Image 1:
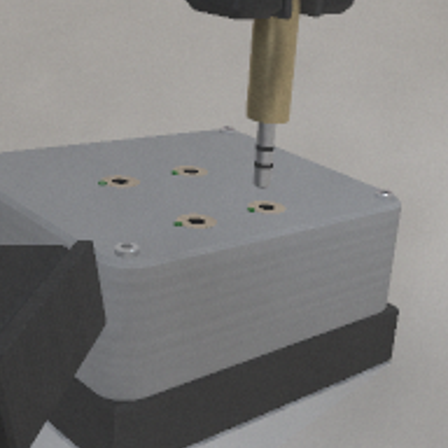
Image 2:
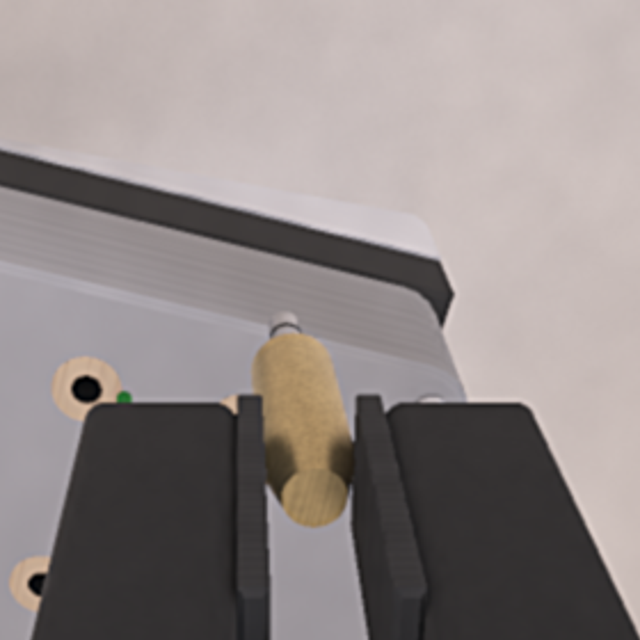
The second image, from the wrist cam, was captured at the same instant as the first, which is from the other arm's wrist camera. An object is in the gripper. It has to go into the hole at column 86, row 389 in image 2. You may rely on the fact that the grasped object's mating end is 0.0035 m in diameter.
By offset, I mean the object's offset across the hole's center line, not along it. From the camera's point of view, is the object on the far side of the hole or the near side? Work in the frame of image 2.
The near side
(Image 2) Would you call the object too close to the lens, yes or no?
Yes
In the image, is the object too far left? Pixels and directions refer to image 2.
No
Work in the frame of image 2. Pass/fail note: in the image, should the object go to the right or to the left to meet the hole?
To the left
